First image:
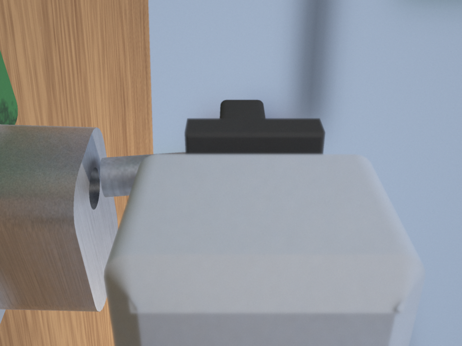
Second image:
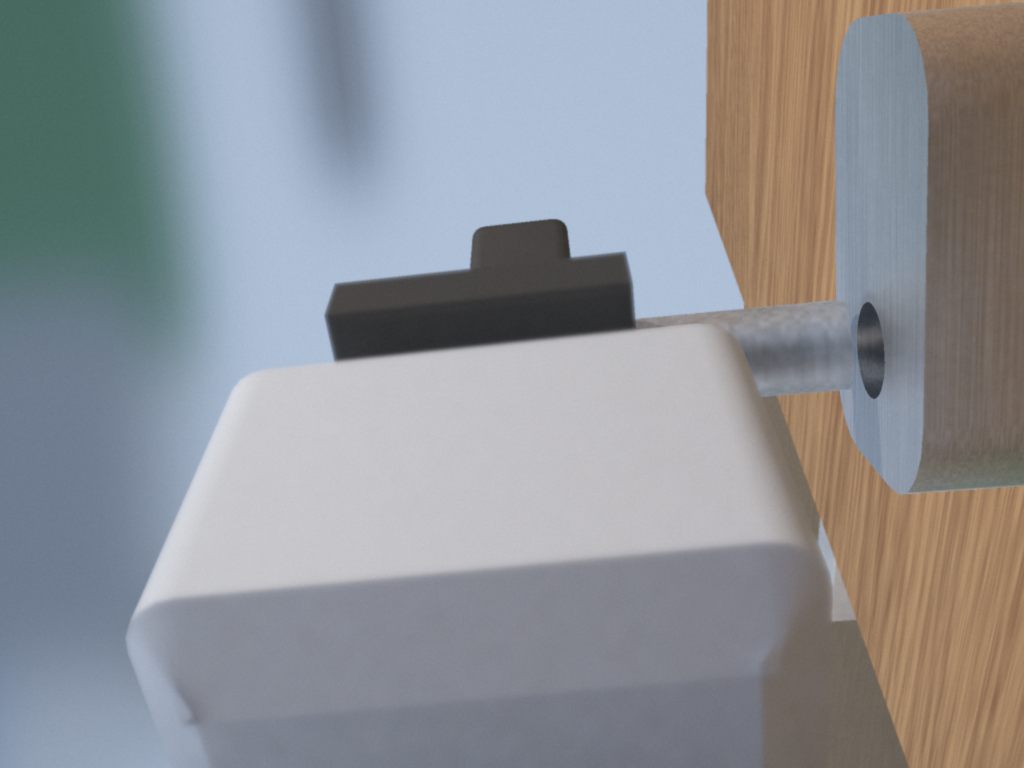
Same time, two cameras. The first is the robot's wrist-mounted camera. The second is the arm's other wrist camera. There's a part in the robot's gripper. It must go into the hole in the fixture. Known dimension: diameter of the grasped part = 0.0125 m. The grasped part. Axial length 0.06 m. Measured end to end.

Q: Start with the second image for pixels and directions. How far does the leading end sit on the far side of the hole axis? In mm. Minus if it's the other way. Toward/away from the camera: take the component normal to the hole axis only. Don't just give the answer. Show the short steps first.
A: The second image: leading end at (845, 344), hole at (870, 350)
The first image: leading end at (104, 177), hole at (94, 188)
Let g be the gap along the axis, d the offset away from the second image's camera, and s the offset downward in the second image
s ≈ -1.0 mm
In the second image it looks 3.2 mm out along the axis: 0.96 g + 0.26 d = 3.2
In the first image it looks -3.5 mm across the axis (down is positive): -0.86 d - 0.5 s = -3.5
Solving: g = 2.1 mm, d = 4.7 mm
Final answer: 4.7
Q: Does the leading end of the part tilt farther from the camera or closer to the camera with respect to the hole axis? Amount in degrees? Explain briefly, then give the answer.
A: Leading end at (845, 344)
10 mm back along its center line: (771, 351)
If it were straight, that would be at (772, 350)
The difference has a component of 1.5 px farther from the camera
At about 1.37 px/mm, that's 1.5 / 1.37 = 1.1 mm
Its tail end leans asin(1.1 / 10) = 6° that way, so its leading end points closer to the camera
Final answer: 6° closer
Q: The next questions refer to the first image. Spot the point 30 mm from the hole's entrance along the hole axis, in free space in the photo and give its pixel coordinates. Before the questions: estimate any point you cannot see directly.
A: (192, 191)
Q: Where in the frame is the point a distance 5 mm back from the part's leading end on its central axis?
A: (120, 176)
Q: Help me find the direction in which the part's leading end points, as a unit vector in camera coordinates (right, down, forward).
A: [-1.00, 0.07, -0.07]
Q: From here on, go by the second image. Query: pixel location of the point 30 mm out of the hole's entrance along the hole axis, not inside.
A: (645, 367)
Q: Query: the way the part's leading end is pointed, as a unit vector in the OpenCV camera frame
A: [0.98, -0.08, -0.15]
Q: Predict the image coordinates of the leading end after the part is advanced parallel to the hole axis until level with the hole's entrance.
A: (860, 343)
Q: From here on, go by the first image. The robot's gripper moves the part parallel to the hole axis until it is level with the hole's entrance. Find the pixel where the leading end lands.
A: (97, 177)
